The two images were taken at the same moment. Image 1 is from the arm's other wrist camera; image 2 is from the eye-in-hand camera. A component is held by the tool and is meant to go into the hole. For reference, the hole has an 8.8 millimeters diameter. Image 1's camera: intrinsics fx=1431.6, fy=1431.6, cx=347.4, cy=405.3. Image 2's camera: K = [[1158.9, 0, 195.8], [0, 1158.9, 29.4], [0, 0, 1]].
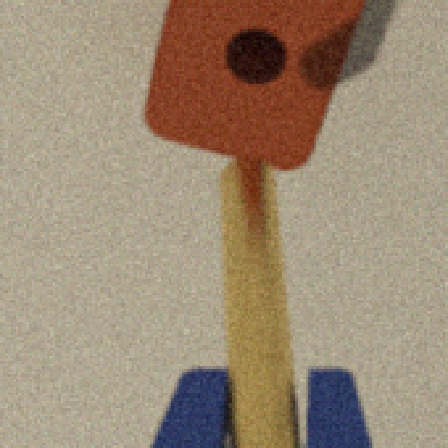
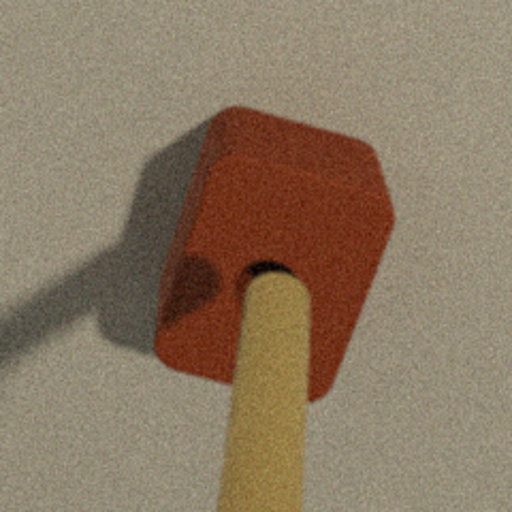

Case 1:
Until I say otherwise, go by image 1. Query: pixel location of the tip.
(247, 181)
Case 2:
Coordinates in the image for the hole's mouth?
(256, 57)
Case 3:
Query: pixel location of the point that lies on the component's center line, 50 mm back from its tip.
(263, 422)
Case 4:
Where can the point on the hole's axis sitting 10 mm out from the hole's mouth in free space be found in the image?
(252, 93)
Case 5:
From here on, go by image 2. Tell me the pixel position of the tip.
(277, 301)
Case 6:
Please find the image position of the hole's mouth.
(266, 289)
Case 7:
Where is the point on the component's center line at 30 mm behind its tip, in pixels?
(261, 488)
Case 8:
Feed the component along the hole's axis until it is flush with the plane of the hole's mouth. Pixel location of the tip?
(271, 228)
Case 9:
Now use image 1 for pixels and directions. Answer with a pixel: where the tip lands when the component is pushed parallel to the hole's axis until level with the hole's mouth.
(253, 112)
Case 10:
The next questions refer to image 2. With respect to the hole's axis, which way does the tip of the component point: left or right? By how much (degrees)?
right, 5.2 degrees
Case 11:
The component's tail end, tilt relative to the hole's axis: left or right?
left
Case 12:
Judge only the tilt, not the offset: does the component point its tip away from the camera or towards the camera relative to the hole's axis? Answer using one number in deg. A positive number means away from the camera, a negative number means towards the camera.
-2.2
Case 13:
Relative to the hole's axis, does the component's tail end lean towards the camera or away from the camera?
away
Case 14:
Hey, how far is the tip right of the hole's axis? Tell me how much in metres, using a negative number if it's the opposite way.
0.0012
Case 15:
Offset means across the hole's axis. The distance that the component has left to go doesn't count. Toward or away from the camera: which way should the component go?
Away from the camera
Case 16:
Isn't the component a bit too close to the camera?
Yes
